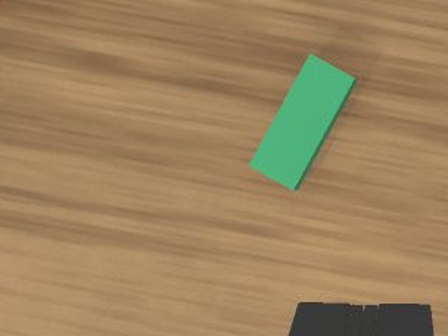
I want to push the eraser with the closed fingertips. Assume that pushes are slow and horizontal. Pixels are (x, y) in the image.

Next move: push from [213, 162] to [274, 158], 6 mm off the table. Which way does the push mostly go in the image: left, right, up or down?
right

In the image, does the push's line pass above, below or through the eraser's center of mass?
Below it

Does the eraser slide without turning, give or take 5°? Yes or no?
No
